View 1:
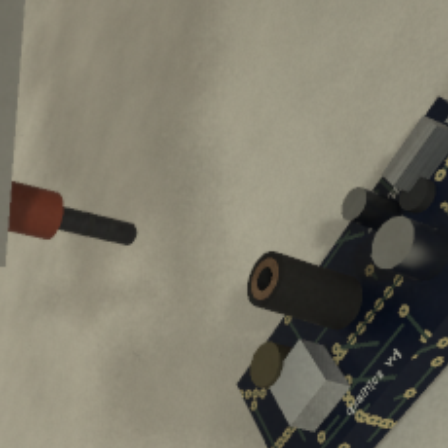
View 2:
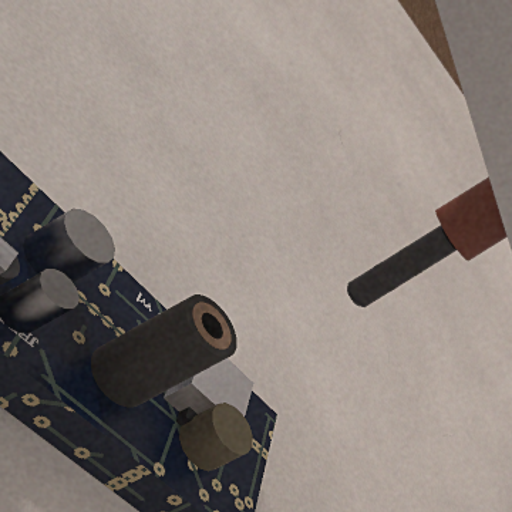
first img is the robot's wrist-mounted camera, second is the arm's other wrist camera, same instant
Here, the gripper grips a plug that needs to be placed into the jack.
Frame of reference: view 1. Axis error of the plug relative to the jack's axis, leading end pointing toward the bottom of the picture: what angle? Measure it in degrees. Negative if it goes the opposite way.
-3
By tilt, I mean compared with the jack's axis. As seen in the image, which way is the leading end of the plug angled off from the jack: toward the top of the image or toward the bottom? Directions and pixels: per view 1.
top
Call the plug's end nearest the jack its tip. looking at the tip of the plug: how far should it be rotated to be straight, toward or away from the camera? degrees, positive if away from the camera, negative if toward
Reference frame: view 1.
-8°
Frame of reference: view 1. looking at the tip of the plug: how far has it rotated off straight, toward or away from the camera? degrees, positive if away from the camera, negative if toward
+8°
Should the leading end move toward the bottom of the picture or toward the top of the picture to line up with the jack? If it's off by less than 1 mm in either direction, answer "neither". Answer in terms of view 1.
neither
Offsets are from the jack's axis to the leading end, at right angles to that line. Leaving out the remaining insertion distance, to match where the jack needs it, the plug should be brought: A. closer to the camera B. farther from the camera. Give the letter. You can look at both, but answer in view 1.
A
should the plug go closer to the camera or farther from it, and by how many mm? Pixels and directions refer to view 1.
closer to the camera, 6.9 mm
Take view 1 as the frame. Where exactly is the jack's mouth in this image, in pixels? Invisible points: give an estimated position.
(264, 279)
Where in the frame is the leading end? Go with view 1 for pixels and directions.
(132, 235)
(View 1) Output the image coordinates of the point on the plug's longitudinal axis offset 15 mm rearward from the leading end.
(45, 214)
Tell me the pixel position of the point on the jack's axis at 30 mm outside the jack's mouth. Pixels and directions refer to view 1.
(89, 224)
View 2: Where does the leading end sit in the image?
(353, 297)
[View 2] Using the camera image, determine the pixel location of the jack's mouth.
(212, 325)
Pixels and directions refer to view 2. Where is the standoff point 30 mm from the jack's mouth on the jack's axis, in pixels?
(411, 217)
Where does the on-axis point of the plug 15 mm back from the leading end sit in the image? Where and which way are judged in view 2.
(459, 231)
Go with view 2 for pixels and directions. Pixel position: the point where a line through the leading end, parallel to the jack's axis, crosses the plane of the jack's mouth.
(215, 370)
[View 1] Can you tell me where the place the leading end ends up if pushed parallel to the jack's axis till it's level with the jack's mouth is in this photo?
(242, 269)
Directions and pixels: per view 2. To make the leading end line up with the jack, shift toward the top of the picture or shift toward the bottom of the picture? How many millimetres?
Up, 5.0 mm
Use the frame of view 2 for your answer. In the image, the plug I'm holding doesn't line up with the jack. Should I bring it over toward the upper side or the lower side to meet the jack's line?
upper
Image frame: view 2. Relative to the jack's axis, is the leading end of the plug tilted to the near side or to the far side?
Near side
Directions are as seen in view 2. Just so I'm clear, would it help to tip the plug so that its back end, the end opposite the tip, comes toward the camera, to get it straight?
Yes
